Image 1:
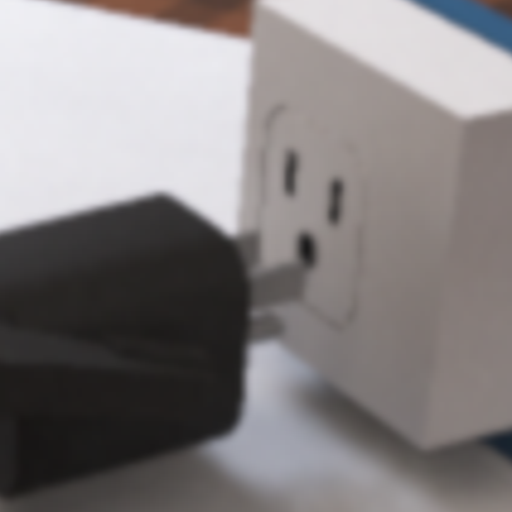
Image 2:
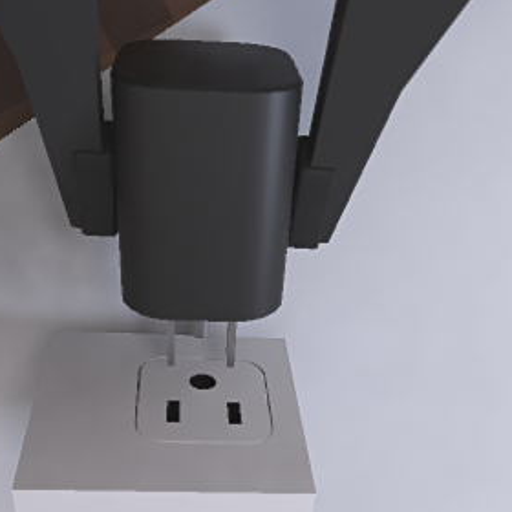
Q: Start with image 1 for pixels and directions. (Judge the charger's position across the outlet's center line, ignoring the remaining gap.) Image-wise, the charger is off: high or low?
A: Low
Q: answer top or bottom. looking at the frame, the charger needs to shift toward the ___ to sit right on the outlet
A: top
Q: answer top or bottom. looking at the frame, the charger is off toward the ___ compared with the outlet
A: bottom
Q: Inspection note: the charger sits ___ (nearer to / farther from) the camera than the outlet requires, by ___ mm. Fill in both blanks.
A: Farther from, 5.2 mm
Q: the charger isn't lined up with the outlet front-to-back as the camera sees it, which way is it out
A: back, away from the camera
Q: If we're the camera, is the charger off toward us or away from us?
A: away from us
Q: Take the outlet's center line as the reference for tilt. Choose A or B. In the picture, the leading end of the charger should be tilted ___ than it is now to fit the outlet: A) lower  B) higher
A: A
